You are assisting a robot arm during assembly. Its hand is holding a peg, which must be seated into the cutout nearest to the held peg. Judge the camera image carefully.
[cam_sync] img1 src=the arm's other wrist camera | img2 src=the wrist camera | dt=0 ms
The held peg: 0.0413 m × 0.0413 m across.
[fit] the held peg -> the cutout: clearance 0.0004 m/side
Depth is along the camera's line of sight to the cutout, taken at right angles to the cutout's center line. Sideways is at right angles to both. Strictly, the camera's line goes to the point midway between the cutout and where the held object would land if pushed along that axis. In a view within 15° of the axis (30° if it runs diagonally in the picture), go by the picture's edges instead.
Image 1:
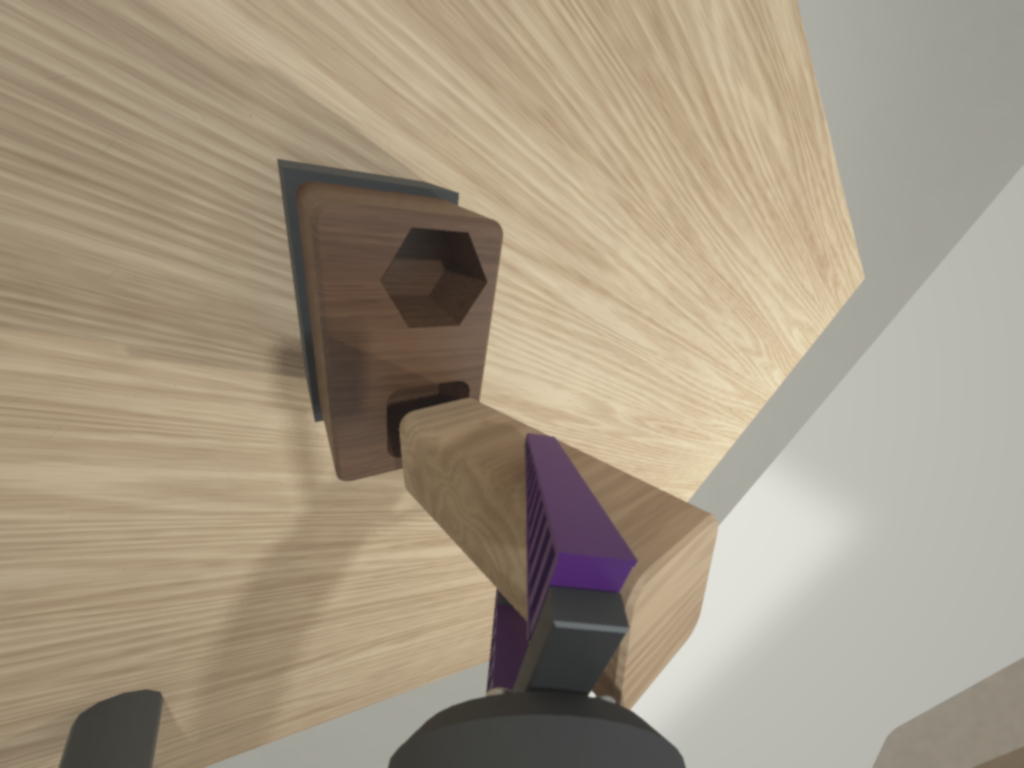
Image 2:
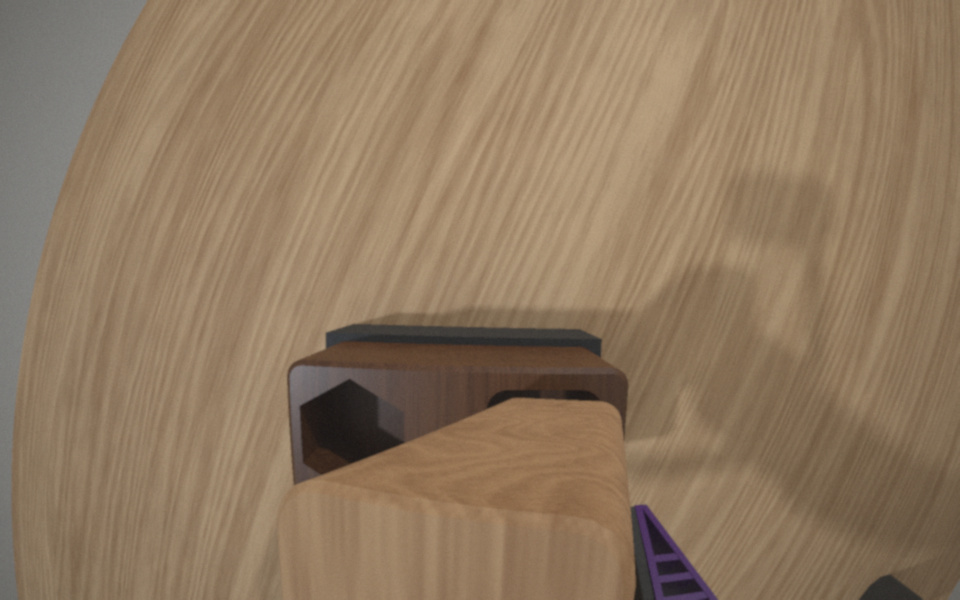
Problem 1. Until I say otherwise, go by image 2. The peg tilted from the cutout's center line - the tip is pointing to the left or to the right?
Right
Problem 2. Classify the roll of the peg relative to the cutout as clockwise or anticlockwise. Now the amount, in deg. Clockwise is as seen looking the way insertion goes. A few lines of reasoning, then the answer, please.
Across its tip, its midline runs from (499, 456) to (615, 464)
Matched to the cutout, that would run from (499, 456) to (615, 464)
So it's rolled about 0°
So: 0 degrees
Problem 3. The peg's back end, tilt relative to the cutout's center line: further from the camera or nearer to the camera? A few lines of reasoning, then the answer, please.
Tip at (556, 461)
50 mm back along its center line: (531, 506)
If it were straight, that would be at (586, 533)
The difference has a component of 40.6 px nearer to the camera
At about 3.63 px/mm, that's 40.6 / 3.63 = 11.2 mm
Its back end leans asin(11.2 / 50) = 13° that way, so its tip points further from the camera
So: Nearer
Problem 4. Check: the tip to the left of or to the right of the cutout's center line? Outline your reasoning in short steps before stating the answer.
Tip at (556, 461), cutout at (543, 446)
Gap along the axis ≈ 17.4 mm
Pushed straight in, it lands at (549, 444)
Its miss has a component of 6.3 px to the right
Scale that way ≈ 2.76 px/mm
Offset = 6.3 / 2.76 = 2.3 mm
So: Right
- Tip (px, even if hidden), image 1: (442, 444)
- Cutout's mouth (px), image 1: (429, 419)
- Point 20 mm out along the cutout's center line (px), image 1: (443, 444)
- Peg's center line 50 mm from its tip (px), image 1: (507, 491)
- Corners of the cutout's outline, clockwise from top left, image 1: (386, 390), (471, 378), (463, 443), (386, 460)
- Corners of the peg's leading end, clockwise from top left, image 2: (501, 400), (618, 405), (610, 519), (496, 510)
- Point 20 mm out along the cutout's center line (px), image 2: (550, 465)
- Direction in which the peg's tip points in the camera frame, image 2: [0.27, 0.11, 0.96]
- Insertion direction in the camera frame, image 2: [0.01, -0.03, 1.00]
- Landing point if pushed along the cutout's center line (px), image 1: (430, 423)
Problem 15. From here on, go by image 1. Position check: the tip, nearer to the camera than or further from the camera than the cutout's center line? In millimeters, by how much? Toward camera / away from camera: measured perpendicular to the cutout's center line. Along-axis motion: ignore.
Further, 2.3 mm
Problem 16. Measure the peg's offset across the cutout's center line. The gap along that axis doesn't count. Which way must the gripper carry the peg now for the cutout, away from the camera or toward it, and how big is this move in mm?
Toward the camera, 2.3 mm.
